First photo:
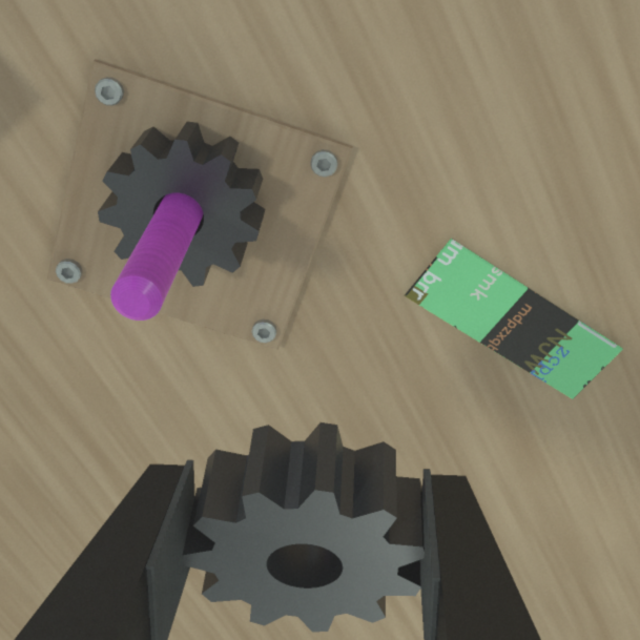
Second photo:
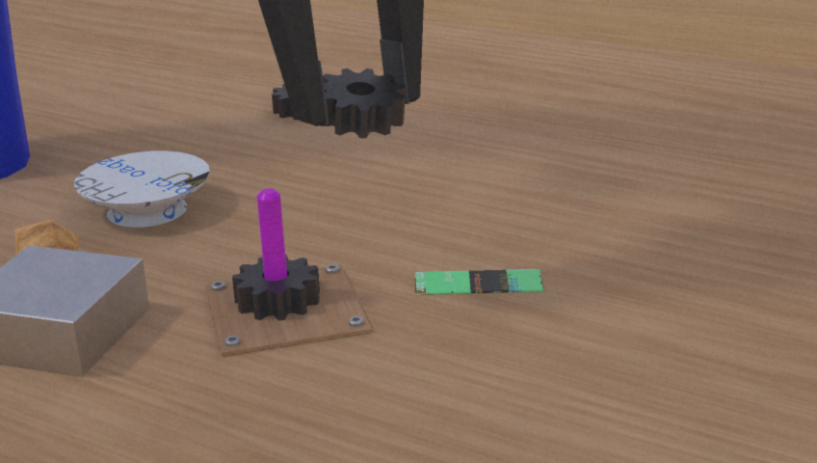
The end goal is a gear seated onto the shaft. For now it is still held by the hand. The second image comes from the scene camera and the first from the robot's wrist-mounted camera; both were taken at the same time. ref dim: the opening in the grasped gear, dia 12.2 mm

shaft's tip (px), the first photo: [133, 303]
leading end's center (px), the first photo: [310, 498]
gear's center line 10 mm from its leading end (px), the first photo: [306, 550]
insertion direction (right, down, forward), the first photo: [0.03, -0.44, 0.90]
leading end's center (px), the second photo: [359, 115]
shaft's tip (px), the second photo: [268, 191]
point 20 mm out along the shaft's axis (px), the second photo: [264, 148]
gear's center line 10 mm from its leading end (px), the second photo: [360, 94]
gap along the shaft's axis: 31.7 mm
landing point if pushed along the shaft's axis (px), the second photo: [363, 184]
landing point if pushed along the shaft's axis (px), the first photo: [322, 387]
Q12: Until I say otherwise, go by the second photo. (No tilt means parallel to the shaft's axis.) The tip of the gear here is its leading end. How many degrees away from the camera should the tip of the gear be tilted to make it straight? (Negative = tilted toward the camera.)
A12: -9°
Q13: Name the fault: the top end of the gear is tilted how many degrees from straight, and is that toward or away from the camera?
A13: 9 degrees toward the camera
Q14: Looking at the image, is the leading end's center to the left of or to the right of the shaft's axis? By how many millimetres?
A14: right, 41.4 mm
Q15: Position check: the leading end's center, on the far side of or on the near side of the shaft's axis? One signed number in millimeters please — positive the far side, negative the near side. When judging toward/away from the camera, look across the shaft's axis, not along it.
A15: 0.6
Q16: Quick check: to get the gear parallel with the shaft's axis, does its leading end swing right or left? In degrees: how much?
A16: right, 5 degrees
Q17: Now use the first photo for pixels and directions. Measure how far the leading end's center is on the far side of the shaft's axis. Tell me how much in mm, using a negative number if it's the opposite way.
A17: 7.6
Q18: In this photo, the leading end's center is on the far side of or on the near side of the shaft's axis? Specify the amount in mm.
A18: far side, 7.6 mm
